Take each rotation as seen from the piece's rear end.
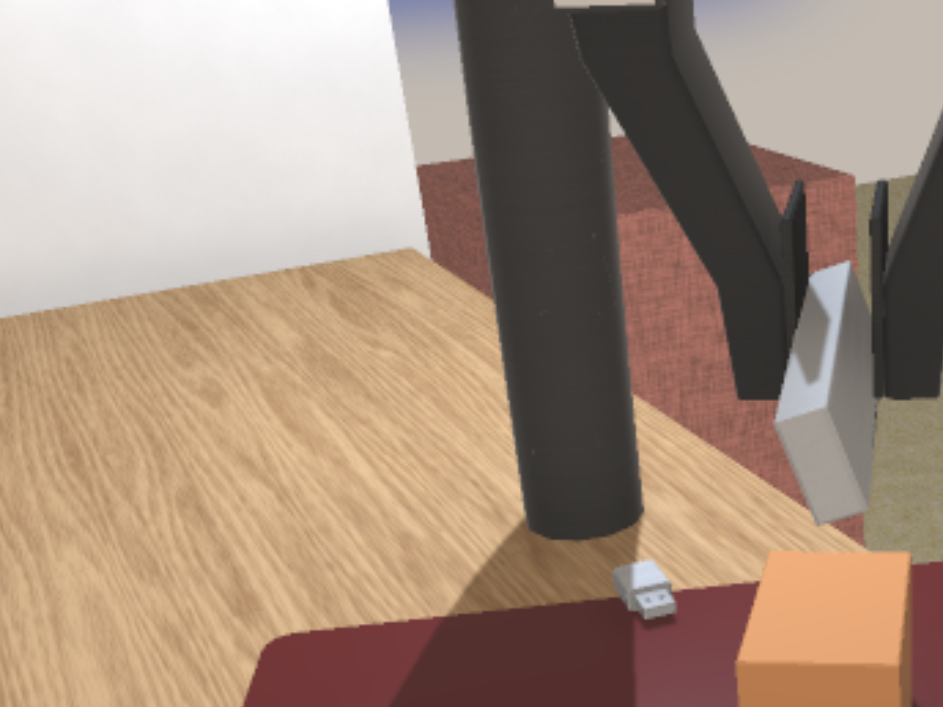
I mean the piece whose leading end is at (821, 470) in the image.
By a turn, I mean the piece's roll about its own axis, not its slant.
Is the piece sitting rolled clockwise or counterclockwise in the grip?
Clockwise

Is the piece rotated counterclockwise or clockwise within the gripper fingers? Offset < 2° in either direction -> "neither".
Clockwise
